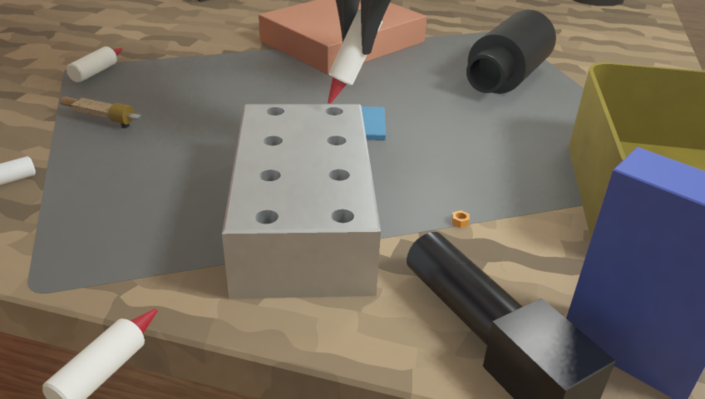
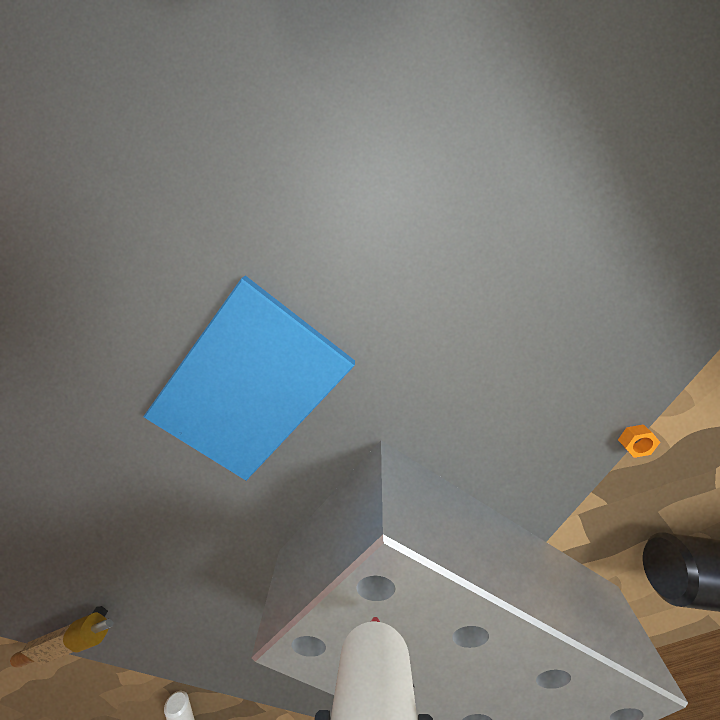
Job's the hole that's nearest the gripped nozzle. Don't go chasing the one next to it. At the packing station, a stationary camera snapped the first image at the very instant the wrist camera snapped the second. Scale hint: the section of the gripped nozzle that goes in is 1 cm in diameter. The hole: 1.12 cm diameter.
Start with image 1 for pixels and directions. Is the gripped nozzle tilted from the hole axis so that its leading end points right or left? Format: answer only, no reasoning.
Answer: left
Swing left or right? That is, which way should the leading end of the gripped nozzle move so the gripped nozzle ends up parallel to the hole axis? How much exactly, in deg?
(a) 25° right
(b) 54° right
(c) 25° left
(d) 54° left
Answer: a
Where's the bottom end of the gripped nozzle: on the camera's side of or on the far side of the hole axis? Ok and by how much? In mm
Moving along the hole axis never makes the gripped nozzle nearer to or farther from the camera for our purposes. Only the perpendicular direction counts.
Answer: camera's side, 2.5 mm
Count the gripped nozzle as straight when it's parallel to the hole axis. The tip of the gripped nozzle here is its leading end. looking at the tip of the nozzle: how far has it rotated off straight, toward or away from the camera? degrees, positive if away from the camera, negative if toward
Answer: -22°
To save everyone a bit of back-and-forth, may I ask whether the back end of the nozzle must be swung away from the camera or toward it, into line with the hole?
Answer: Toward
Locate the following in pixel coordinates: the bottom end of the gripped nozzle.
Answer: (328, 103)
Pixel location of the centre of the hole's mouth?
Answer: (334, 111)
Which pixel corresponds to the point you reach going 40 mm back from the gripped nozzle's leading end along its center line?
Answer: (357, 43)
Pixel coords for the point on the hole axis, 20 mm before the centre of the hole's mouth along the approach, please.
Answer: (334, 81)
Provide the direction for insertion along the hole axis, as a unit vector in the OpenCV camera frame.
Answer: [-0.03, 0.82, 0.58]
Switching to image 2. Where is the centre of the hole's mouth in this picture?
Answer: (375, 588)
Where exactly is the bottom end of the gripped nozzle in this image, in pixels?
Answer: (375, 620)
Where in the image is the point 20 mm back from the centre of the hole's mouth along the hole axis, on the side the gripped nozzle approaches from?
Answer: (375, 668)
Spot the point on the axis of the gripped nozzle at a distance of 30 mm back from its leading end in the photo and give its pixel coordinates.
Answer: (374, 700)
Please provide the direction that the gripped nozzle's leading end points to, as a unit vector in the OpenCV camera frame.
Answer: [0.05, 0.14, 0.99]
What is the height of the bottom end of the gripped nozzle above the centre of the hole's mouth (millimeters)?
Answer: 6.4 mm
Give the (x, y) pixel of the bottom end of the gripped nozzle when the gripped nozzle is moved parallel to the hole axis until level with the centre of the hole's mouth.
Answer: (375, 597)
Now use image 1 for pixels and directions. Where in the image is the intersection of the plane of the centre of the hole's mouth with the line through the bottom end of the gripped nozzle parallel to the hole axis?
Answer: (328, 113)
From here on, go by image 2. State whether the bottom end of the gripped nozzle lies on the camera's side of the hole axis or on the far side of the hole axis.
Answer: far side
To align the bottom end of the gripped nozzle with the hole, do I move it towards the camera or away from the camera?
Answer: towards
